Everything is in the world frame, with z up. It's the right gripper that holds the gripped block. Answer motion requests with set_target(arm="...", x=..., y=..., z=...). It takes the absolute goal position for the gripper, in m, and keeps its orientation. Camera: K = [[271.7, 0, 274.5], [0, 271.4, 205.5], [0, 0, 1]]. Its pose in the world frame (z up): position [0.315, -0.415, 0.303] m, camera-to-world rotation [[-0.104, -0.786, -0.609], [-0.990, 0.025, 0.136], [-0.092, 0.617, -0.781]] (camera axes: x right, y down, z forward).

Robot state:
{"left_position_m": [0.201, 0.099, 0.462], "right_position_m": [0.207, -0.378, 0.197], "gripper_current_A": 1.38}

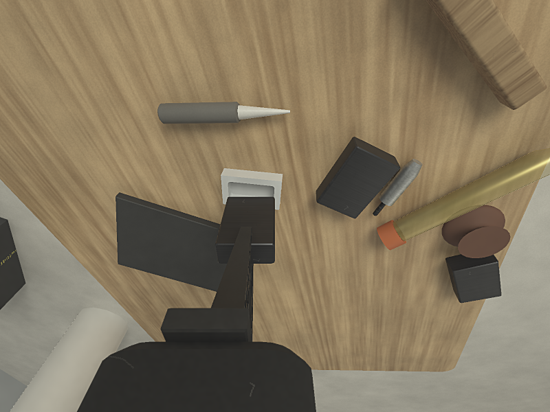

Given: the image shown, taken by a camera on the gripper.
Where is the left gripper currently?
[0.201, 0.099, 0.462]
